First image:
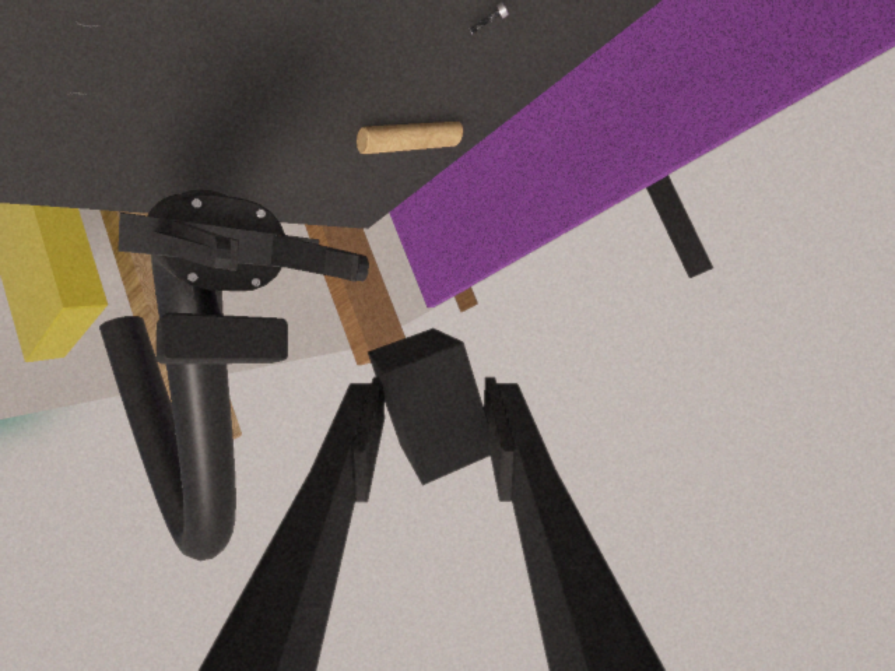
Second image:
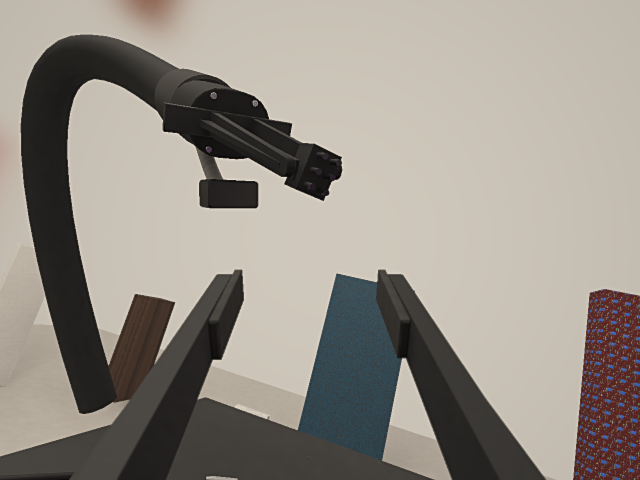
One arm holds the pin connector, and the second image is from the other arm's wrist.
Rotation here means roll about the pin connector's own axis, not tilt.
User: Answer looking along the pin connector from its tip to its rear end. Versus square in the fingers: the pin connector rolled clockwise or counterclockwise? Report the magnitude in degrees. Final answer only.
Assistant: Clockwise, 18°

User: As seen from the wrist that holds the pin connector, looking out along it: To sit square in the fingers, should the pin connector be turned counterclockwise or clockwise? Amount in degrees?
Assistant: Clockwise, 18°

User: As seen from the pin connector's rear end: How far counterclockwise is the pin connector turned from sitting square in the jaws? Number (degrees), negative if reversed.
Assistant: 18

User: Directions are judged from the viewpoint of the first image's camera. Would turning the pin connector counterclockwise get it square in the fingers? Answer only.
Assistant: No

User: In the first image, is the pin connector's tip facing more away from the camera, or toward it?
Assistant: Away
